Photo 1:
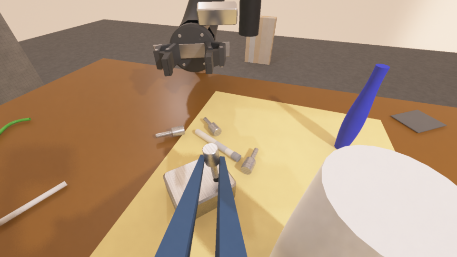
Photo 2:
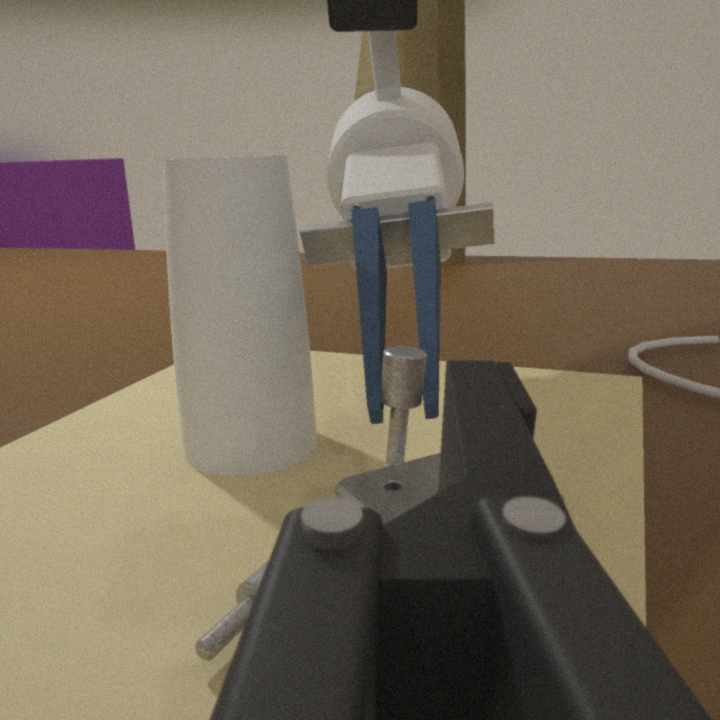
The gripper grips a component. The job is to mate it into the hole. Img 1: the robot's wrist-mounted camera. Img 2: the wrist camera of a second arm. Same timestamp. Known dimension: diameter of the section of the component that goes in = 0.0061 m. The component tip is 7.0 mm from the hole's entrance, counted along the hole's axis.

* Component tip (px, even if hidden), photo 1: [215, 176]
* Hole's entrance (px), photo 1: [216, 179]
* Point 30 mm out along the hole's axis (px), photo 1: [216, 159]
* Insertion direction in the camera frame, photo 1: [-0.02, 0.78, 0.63]
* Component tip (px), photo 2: [394, 464]
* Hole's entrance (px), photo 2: [392, 485]
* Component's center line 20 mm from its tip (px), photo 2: [400, 407]
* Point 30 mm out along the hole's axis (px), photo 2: [391, 401]
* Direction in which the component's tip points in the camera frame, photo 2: [-0.07, 0.96, 0.29]
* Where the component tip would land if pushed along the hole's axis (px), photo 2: [395, 483]
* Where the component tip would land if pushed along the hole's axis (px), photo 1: [215, 180]

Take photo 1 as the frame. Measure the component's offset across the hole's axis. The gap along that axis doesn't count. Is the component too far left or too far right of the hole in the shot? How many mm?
Left, 0.8 mm

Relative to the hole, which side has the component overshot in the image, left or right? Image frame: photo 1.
Left

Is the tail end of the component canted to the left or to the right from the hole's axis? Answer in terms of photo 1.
Left

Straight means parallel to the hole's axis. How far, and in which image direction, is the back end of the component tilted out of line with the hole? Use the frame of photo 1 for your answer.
6° to the left

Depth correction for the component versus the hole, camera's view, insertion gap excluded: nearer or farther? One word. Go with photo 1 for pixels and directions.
farther
